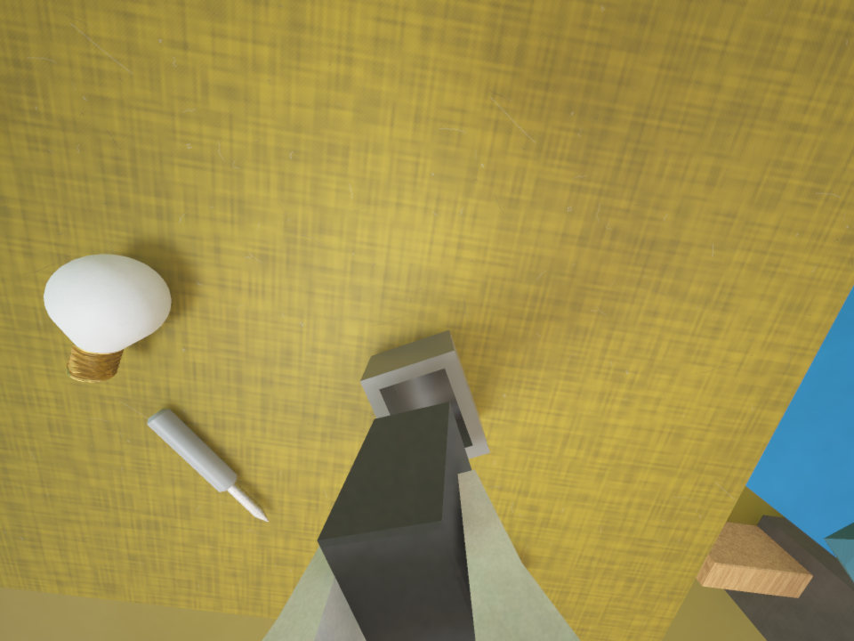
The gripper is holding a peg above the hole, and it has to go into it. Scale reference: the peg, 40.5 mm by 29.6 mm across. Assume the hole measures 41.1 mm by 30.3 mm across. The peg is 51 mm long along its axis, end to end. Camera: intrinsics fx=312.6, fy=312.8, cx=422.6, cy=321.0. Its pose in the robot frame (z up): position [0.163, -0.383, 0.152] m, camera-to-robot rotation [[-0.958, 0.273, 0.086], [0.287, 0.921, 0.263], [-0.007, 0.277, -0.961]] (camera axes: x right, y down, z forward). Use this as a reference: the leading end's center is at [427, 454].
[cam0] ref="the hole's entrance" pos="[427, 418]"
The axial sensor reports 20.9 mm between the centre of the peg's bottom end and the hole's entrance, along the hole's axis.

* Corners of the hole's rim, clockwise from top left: [379, 389], [444, 368], [473, 445], [411, 463]
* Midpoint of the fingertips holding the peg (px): [416, 503]
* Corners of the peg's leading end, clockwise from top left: [378, 419], [447, 403], [475, 488], [410, 500]
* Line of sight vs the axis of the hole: 33°
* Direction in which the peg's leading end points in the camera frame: [0.11, -0.26, 0.96]
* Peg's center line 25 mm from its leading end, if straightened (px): [428, 509]
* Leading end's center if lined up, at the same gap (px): [427, 449]
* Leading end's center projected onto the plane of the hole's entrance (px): [427, 422]
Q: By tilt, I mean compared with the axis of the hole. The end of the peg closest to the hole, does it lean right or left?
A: It leans right.
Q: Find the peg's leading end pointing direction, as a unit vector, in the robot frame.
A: [-0.10, 0.05, -0.99]
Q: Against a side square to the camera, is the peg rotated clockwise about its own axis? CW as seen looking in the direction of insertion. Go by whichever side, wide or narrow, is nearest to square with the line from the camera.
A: No
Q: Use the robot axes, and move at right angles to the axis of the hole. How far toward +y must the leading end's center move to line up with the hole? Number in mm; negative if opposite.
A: -2.2
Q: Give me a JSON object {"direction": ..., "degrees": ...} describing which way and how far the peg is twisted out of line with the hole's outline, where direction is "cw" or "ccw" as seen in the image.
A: {"direction": "cw", "degrees": 2}
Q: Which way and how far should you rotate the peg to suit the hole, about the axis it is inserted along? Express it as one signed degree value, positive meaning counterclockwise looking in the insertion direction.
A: +2°
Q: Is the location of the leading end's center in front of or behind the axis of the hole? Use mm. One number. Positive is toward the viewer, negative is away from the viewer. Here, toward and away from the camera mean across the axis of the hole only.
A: -2.3
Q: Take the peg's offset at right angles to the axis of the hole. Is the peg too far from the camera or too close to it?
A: Too far from the camera, by 2.3 mm.
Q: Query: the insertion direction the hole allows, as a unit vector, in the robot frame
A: [0.00, 0.00, -1.00]
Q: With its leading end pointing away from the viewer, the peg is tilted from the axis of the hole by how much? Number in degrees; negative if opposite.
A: +1
